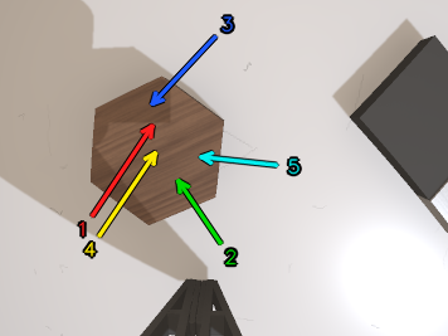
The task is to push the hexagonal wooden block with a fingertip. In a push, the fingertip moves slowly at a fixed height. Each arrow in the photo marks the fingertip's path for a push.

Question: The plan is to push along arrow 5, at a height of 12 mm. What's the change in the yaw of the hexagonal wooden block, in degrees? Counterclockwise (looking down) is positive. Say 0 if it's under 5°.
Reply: 0
